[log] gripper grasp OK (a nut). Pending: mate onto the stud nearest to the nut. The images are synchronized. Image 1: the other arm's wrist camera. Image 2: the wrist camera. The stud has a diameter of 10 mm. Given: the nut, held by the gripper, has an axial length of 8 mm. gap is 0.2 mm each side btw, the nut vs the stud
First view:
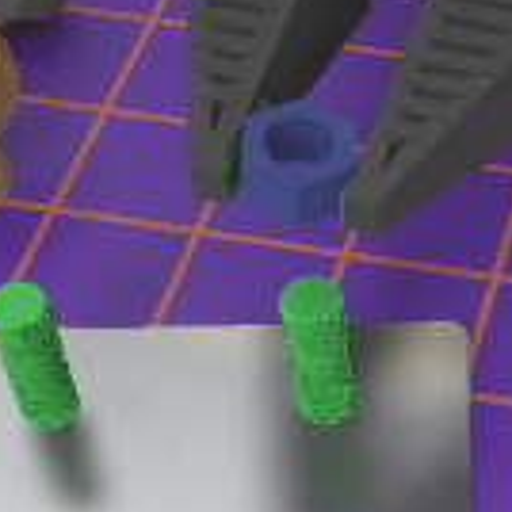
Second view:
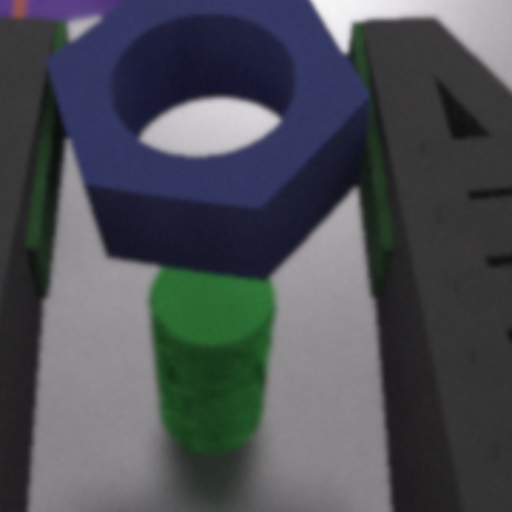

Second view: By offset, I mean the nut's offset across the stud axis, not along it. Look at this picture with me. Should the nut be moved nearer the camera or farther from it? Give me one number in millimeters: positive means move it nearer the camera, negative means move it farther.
-2.1 mm
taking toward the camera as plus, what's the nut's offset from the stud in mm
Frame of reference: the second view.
+2.1 mm
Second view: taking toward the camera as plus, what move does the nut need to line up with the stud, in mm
-2.1 mm
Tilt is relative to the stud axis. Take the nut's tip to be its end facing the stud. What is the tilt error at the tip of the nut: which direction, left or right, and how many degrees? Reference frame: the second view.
Right, 5°
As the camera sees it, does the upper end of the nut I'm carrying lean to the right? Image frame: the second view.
No
